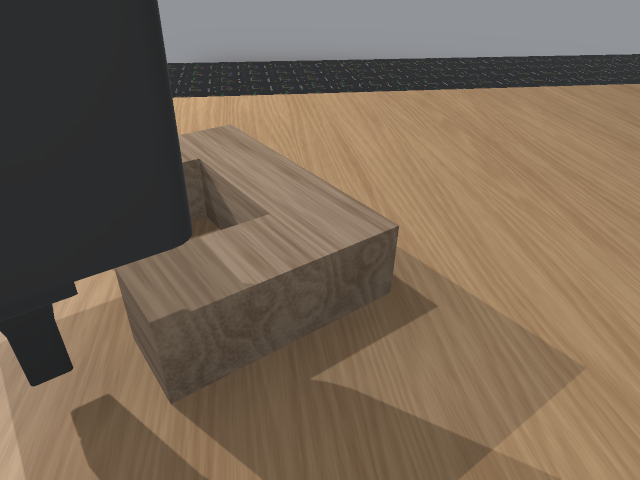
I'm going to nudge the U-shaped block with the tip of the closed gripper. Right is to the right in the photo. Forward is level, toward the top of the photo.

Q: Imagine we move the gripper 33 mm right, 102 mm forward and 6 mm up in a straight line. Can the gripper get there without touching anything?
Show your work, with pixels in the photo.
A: Path of the gripper's tip: [45, 355] to [233, 168]
Height above the table: 11 mm to 17 mm
After 21 mm, a finger hits the U-shaped block at [119, 274].
Answer: No
